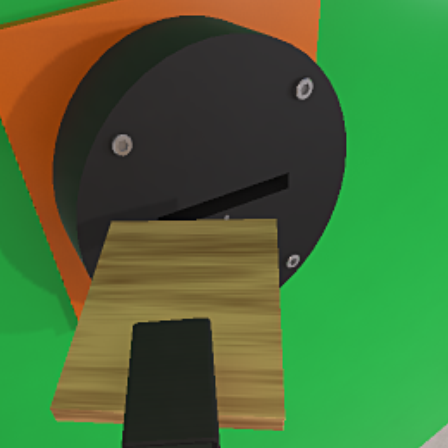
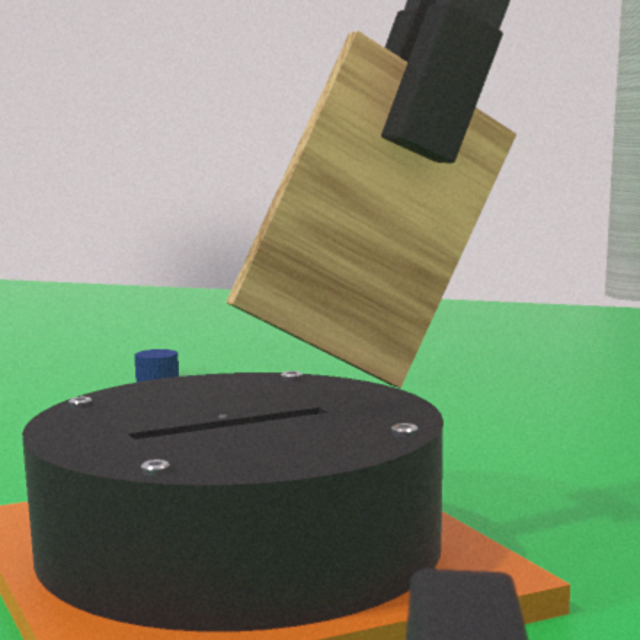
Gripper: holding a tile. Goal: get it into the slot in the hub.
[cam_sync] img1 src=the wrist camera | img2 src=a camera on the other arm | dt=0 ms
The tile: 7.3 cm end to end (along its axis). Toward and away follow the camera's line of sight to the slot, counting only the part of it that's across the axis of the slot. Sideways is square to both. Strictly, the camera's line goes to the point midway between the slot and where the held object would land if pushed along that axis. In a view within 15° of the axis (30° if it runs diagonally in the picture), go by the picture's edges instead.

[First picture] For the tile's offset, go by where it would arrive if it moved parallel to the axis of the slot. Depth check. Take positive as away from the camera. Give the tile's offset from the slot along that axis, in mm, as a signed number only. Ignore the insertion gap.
-18.0
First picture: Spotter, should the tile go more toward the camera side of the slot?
No
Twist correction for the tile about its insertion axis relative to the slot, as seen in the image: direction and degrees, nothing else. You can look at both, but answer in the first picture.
counterclockwise 2°
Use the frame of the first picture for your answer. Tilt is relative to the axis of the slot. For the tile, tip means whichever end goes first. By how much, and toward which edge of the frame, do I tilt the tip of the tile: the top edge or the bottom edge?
26° toward the bottom edge
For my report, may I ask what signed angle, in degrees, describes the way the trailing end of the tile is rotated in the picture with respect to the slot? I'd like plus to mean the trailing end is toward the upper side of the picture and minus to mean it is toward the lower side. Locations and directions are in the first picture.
-26°
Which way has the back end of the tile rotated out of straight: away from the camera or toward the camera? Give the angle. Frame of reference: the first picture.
Toward the camera, 16°
